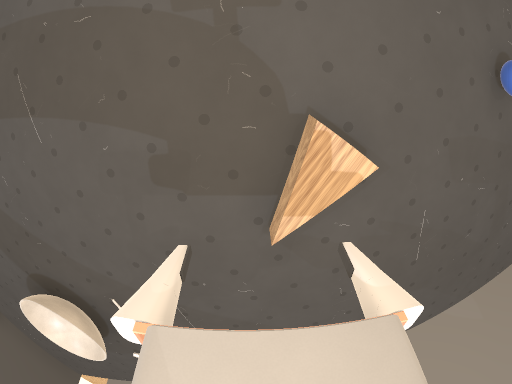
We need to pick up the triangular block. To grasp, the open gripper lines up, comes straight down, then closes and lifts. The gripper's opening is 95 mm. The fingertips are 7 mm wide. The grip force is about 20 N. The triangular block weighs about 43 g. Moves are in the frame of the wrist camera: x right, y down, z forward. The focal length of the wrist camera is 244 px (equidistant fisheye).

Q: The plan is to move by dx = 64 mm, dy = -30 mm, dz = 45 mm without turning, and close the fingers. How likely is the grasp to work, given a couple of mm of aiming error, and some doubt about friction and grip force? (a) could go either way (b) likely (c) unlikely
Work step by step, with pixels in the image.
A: Open fingertips: (284, 199) and (388, 197)
Their height above the table: 7 mm
Way in: a finger hits the triangular block at (286, 207).
Answer: c
